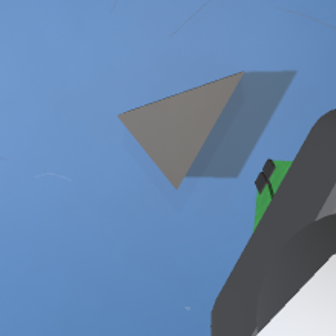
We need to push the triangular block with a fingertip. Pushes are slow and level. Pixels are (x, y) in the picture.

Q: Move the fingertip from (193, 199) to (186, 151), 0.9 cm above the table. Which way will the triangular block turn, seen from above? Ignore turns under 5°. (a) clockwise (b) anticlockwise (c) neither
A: a
